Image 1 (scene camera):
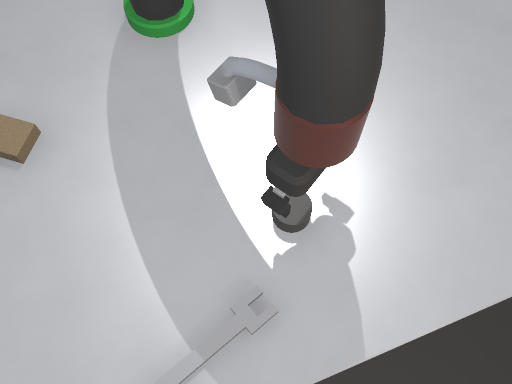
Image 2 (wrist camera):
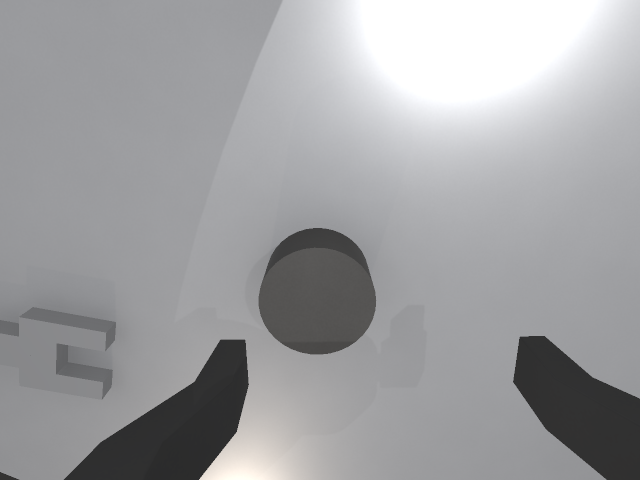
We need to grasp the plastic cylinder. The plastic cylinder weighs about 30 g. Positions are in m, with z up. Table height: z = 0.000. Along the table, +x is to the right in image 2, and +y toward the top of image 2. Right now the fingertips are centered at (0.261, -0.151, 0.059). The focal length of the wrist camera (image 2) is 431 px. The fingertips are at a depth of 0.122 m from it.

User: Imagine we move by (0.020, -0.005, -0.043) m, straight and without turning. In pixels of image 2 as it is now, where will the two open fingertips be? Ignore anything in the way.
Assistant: (319, 310) and (518, 307)

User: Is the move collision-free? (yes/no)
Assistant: no

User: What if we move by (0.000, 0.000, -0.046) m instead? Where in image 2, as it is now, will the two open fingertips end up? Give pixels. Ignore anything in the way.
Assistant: (266, 294) and (464, 291)

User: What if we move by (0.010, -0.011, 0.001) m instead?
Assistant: (283, 399) and (548, 396)

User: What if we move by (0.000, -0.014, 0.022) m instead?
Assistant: (235, 467) and (548, 464)

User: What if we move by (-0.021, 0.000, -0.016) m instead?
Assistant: (190, 334) and (429, 331)
